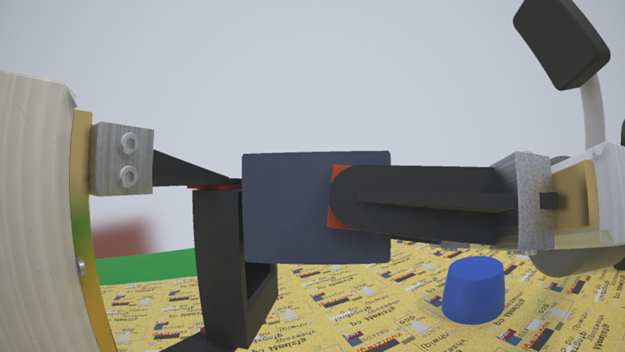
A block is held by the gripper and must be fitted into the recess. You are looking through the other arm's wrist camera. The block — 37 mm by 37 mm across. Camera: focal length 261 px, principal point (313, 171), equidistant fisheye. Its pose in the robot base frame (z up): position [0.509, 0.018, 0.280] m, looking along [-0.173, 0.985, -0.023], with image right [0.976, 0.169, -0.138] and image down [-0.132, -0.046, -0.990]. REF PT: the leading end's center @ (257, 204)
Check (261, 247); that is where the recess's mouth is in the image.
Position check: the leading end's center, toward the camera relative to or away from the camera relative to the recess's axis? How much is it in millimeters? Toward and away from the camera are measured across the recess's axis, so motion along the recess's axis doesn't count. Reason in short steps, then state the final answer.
Leading end at (257, 204), recess at (261, 247)
Gap along the axis ≈ 2.0 mm
Pushed straight in, it lands at (252, 204)
Its miss has a component of 11.3 px toward the camera
Scale that way ≈ 0.73 px/mm
Offset = 11.3 / 0.73 = 15.5 mm
Answer: 15.5 mm toward
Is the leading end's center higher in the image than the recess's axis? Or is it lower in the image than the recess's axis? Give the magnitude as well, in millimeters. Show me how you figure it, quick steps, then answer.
Leading end at (257, 204), recess at (261, 247)
Gap along the axis ≈ 2.0 mm
Pushed straight in, it lands at (252, 204)
Its miss has a component of 42.6 px up in the image
Scale that way ≈ 2.31 px/mm
Offset = 42.6 / 2.31 = 18.4 mm
Answer: 18.4 mm higher
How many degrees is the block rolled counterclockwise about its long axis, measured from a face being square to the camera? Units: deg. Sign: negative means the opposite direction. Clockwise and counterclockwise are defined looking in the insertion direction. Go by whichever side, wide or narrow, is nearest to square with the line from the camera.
+5
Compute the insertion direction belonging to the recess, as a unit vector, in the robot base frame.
[-0.99, -0.06, 0.14]
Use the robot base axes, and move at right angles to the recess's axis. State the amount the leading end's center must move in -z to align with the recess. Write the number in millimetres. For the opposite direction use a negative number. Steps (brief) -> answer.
Move down in the image ≈ 18.5 mm, along [-0.12, -0.27, -0.96]
Move away from the camera ≈ 15.6 mm, along [-0.09, 0.96, -0.26]
z: 18.5 × -0.96 + 15.6 × -0.26 = -21.8 mm
Answer: +21.8
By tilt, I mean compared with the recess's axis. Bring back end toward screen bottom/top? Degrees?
Toward screen bottom, 2°
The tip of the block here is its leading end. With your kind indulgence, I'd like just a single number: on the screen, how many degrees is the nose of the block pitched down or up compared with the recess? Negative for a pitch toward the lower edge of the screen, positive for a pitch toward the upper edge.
-2°
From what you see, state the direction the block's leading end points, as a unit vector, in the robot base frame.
[-0.99, -0.10, 0.12]
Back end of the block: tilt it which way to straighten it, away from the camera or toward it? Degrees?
Toward the camera, 2°
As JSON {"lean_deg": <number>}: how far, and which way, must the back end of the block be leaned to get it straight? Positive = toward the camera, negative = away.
{"lean_deg": 2}
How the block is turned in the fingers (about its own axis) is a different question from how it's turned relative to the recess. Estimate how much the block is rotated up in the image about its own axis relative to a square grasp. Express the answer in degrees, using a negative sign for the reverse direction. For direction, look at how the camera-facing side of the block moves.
-12
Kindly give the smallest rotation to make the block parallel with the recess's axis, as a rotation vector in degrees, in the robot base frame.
[0, 1, -2]
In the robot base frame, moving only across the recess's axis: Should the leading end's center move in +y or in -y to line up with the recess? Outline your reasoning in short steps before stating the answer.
Move down in the image ≈ 18.5 mm, along [-0.12, -0.27, -0.96]
Move away from the camera ≈ 15.6 mm, along [-0.09, 0.96, -0.26]
y: 18.5 × -0.27 + 15.6 × 0.96 = 10.0 mm
Answer: +y
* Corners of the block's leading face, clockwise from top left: (241, 156), (267, 163), (268, 237), (244, 258)
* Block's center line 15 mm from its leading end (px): (293, 204)
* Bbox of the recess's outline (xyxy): [244, 200, 273, 305]
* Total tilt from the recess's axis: 2°
